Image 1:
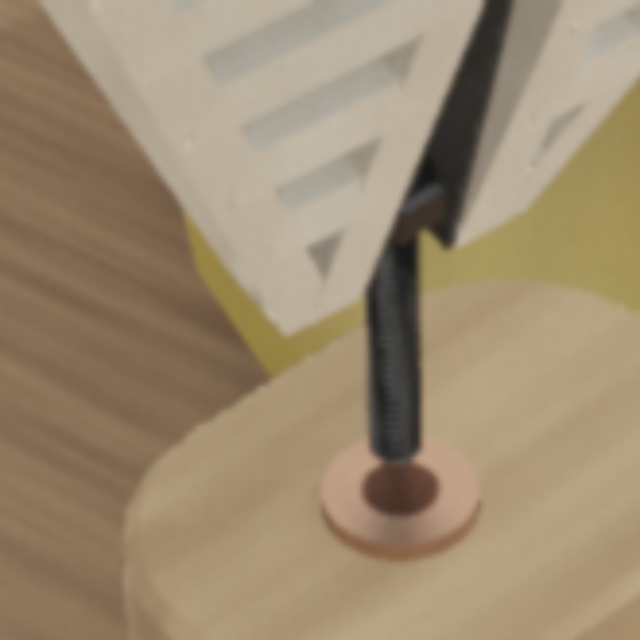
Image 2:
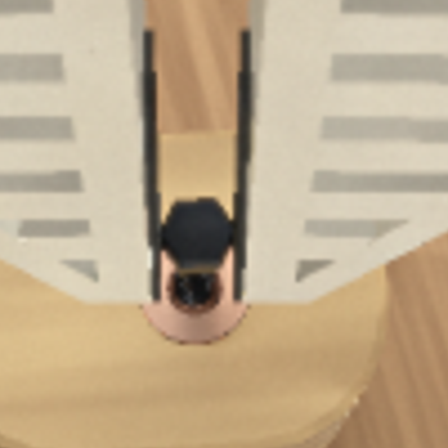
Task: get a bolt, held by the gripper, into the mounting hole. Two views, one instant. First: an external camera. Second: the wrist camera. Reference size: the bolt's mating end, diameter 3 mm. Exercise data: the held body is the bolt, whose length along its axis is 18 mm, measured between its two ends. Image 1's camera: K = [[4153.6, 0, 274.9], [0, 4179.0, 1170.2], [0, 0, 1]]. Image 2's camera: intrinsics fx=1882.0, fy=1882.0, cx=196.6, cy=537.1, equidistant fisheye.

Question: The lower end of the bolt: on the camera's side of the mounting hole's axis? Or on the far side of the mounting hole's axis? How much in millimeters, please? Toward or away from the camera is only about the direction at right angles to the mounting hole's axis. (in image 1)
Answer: 1 mm to the far side
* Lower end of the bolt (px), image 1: (395, 446)
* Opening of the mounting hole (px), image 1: (400, 488)
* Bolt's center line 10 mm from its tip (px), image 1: (393, 301)
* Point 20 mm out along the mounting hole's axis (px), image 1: (397, 191)
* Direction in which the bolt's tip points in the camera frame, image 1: [0.03, 0.60, 0.80]
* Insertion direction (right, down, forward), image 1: [0.03, 0.60, 0.80]
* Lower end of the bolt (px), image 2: (193, 288)
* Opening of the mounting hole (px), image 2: (194, 287)
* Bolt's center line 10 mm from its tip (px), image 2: (195, 258)
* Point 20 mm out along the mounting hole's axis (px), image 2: (199, 224)
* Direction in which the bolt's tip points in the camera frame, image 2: [-0.02, 0.08, 1.00]
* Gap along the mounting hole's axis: 3 mm
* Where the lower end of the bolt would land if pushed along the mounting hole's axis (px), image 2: (193, 295)
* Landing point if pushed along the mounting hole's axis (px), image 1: (395, 481)
